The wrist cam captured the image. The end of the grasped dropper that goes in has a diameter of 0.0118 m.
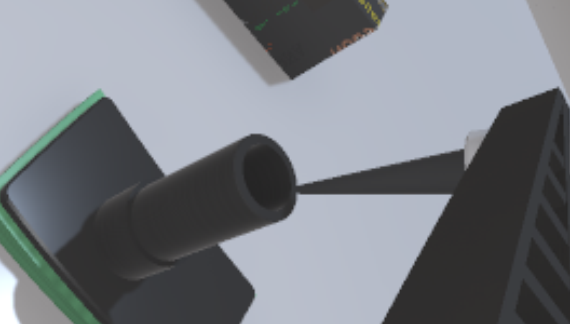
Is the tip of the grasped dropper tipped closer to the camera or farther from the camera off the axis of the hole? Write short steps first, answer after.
If it were straight, the grasped dropper would be seen about 51° from end-on
It's seen about 65° from end-on
Its rear end leans 65 - 51 = 14° farther from the camera, so its tip points closer to the camera
=> Closer
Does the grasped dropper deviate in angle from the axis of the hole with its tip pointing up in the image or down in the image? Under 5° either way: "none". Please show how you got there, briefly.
Tip at (299, 189)
30 mm back along its center line: (403, 178)
If it were straight, that would be at (387, 156)
The difference has a component of 27.1 px down in the image
At about 3.96 px/mm, that's 27.1 / 3.96 = 6.8 mm
Its rear end leans asin(6.8 / 30) = 13° that way, so its tip points up in the image
=> Up
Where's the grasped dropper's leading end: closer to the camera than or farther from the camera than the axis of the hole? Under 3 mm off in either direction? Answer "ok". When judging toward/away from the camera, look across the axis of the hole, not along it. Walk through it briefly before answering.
Tip at (299, 189), hole at (267, 176)
Gap along the axis ≈ 3.6 mm
Pushed straight in, it lands at (289, 193)
Its miss has a component of 14.8 px farther from the camera
Scale that way ≈ 2.37 px/mm
Offset = 14.8 / 2.37 = 6.2 mm
=> Farther
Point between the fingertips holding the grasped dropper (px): (562, 154)
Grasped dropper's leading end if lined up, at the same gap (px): (277, 173)
